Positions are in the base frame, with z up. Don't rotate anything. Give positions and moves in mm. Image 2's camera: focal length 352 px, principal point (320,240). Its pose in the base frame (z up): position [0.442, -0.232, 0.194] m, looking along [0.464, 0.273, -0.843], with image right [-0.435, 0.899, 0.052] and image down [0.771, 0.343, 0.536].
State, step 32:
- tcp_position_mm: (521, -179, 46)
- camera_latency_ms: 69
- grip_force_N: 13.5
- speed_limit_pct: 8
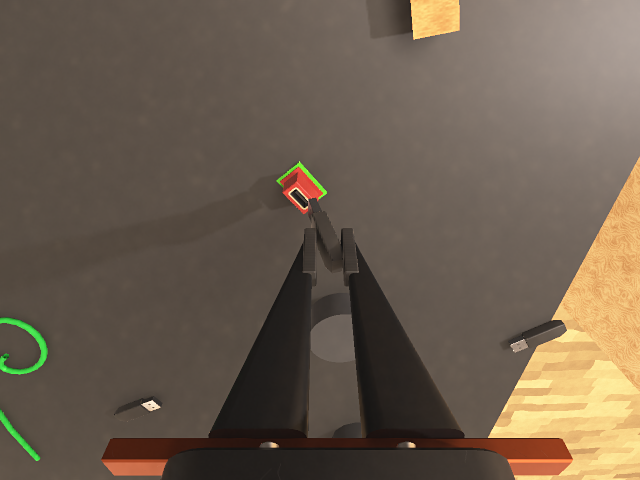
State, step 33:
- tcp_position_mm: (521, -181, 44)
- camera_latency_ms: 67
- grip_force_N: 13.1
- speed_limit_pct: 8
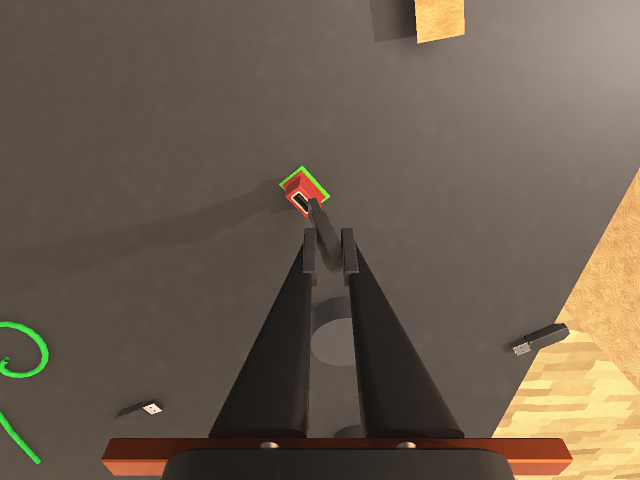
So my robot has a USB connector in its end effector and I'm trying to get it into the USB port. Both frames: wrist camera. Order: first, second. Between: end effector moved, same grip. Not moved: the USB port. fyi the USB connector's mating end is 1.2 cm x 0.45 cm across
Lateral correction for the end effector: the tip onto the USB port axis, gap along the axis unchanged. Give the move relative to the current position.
(3, -4, 0)
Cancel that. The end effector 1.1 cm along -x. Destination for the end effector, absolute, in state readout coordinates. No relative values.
(510, -181, 44)
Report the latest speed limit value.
8%
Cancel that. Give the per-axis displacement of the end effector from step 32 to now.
(0, -2, -2)
